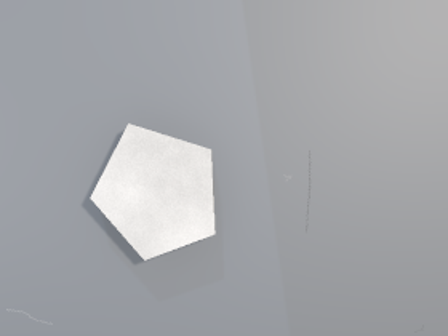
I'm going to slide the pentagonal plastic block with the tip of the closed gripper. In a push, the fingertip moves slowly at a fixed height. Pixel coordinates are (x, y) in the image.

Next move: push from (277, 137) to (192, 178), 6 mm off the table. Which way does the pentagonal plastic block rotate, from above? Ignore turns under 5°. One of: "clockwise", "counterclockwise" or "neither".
neither
